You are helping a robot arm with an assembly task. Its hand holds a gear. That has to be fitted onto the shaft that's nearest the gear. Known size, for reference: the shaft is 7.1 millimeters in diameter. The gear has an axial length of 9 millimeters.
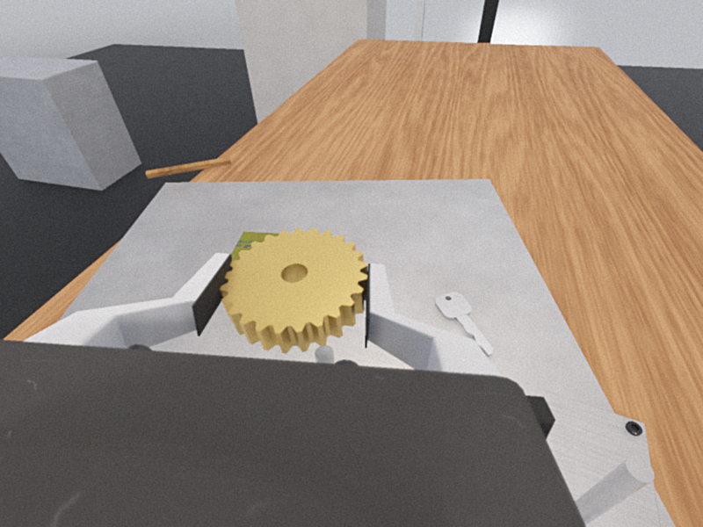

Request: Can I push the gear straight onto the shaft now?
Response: No. Tilt the gear's top 3° right, pivoting on its bottom. Move the gear 5 mm right and 1 mm away from the camera. Then push it straight on.

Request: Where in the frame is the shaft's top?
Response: [324, 352]

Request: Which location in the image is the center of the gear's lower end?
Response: [299, 293]

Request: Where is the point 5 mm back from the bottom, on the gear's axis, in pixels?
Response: [296, 282]

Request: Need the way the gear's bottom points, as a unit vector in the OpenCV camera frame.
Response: [0.07, 0.72, 0.69]

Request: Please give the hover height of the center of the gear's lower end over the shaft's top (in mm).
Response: 34

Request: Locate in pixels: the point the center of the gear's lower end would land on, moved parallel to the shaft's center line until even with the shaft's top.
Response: [309, 356]

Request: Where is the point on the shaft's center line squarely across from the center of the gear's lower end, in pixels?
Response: [316, 289]

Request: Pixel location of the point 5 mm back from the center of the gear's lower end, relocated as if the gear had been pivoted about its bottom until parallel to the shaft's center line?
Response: [297, 281]
